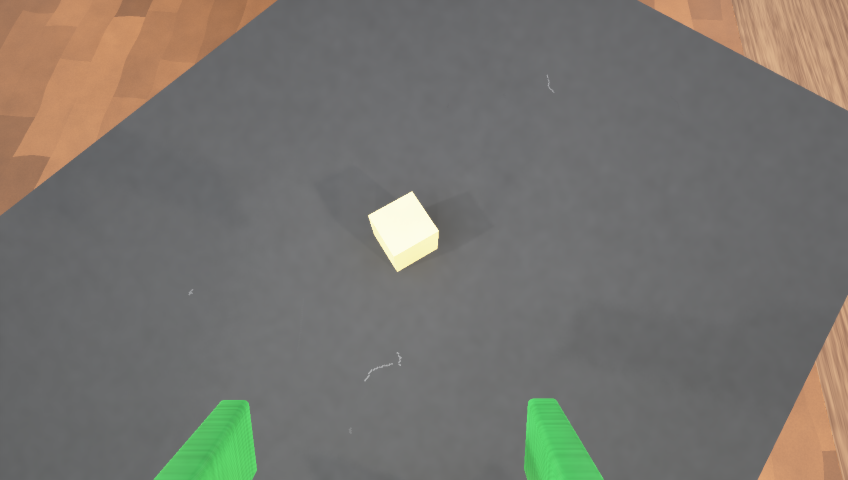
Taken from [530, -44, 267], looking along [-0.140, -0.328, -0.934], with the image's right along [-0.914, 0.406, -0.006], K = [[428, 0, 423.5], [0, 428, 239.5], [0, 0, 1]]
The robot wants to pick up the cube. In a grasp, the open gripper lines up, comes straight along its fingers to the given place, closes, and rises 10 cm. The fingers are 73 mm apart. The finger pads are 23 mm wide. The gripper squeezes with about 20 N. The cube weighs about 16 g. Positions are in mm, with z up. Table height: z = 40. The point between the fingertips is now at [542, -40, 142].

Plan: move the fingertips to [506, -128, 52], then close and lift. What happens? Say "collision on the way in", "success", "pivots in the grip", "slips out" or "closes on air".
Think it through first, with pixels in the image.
Open fingertips: [336, 233] and [470, 232]
Their height above the table: 12 mm
Way in: clear.
The fingers overlap it by 22 mm from their tips.
Width at the pads: 35 mm
Once gripped, the pads press on it head-on.
Weight: about 16 g
Center of mass: [404, 232]
The pads can hold that.
Answer: success

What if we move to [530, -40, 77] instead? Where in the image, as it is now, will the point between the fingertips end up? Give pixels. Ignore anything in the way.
[428, 412]

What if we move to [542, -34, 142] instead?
[397, 459]

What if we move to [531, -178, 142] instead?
[277, 57]

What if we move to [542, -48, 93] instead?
[391, 405]

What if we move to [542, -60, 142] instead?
[362, 364]

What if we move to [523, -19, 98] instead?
[471, 462]

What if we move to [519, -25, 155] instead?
[500, 462]

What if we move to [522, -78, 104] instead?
[408, 306]
